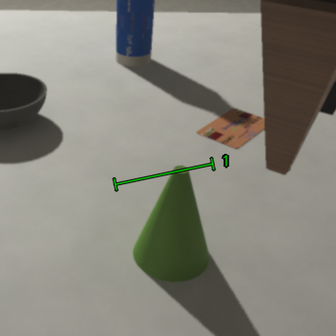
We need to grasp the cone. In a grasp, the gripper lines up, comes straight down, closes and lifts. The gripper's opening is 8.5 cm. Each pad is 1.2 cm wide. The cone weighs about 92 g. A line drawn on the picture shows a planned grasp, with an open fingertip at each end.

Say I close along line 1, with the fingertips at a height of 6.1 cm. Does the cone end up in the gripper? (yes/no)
no
